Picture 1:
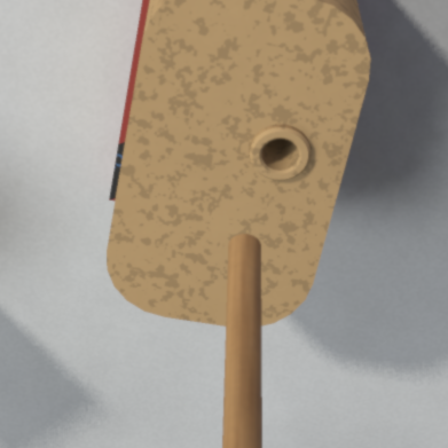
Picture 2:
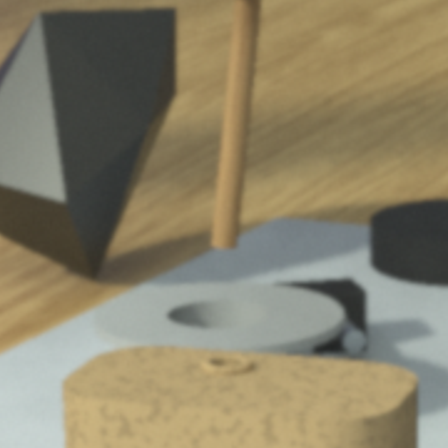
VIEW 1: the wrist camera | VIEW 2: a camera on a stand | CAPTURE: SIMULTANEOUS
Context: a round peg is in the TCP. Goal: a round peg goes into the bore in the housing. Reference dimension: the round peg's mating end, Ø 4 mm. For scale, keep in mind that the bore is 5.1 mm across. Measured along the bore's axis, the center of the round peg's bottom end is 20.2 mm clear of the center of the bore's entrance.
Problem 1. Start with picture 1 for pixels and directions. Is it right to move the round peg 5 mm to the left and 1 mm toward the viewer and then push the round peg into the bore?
Not yet. That move goes the wrong way. Swing the round peg's rear end 7° toward the viewer, pivoting on its tip. Shift the round peg 5 mm to the right and 1 mm toward the viewer. Then guide it straight in.
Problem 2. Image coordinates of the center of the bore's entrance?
[280, 155]
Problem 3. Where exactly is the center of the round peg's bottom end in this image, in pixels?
[244, 246]
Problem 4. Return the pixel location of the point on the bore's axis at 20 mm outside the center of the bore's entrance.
[285, 240]
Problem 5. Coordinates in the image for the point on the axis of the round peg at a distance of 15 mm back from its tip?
[243, 338]
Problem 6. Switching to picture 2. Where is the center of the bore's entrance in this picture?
[226, 360]
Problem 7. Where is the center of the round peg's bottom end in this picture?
[224, 245]
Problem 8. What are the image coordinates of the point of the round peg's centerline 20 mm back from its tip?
[236, 119]
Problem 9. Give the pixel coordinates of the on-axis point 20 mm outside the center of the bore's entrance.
[224, 239]
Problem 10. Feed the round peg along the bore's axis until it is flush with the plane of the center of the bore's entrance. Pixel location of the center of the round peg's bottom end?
[227, 370]
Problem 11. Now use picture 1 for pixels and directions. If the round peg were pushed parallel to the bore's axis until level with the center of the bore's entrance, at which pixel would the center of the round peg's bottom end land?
[244, 160]
